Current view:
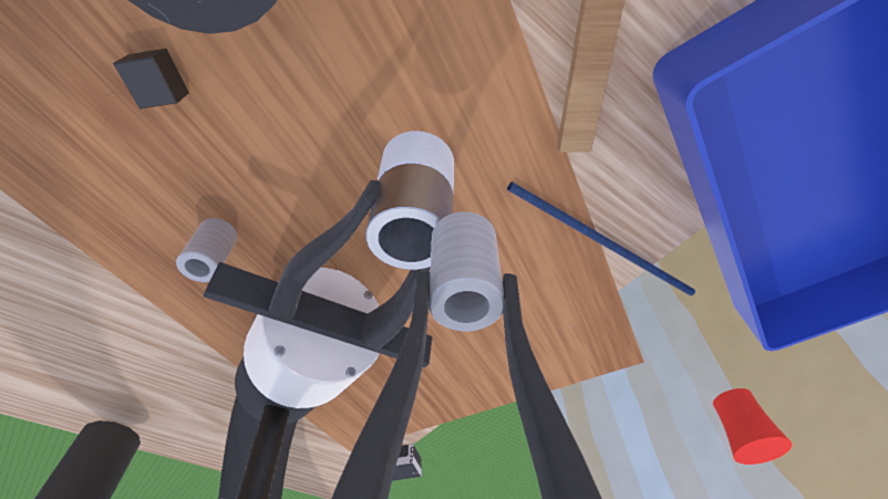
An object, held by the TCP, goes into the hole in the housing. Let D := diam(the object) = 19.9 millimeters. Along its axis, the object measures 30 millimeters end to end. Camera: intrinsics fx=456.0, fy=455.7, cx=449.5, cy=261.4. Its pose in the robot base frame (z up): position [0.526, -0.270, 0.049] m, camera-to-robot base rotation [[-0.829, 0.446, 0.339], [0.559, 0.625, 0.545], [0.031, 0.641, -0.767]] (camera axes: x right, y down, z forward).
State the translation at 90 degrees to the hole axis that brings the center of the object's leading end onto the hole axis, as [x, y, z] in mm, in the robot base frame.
[17.6, -5.6, -1.5]
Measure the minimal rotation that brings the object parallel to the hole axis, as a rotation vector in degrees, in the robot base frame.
[-4, 5, 0]
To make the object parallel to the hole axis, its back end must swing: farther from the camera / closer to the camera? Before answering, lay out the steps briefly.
If it were straight, the object would be seen about 44° from end-on
It's seen about 37° from end-on
Its back end leans 44 - 37 = 7° closer to the camera, so its leading end points farther from the camera
So: Farther
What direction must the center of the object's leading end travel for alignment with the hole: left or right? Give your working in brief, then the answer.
Leading end at [463, 238], hole at [408, 241]
Gap along the axis ≈ 4.0 mm
Pushed straight in, it lands at [463, 229]
Its miss has a component of 54.0 px right
Scale that way ≈ 3.12 px/mm
Offset = 54.0 / 3.12 = 17.3 mm
So: Left
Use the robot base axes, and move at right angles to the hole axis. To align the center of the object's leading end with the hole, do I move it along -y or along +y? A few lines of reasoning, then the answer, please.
Move right ≈ -17.3 mm, along [-0.79, 0.62, 0.04]
Move farther from the camera ≈ 6.5 mm, along [0.61, 0.79, -0.12]
y: -17.3 × 0.62 + 6.5 × 0.79 = -5.6 mm
So: -y
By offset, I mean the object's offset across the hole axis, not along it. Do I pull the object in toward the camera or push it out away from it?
Push it out away from the camera, 6.5 mm.
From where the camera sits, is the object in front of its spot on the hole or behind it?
in front
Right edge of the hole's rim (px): [439, 242]
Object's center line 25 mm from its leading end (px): [466, 295]
